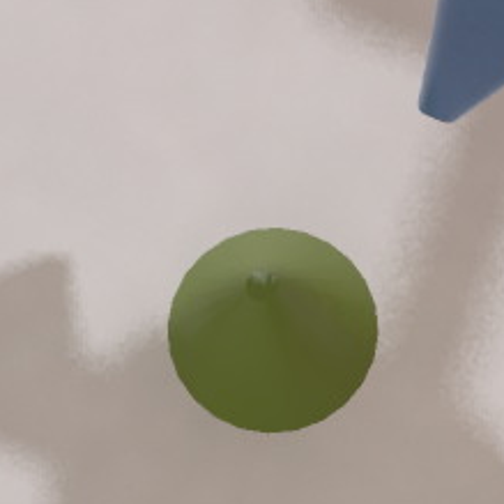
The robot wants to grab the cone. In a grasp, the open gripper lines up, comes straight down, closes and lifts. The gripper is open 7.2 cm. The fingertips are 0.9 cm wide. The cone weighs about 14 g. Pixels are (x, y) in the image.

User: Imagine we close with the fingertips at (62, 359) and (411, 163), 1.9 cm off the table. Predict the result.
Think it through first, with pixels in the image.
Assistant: Way in: clear.
The fingers overlap it by 0.7 cm from their tips.
They meet a corner or a slope.
That's too steep for friction to hold.
Answer: It slips out as the fingers close.
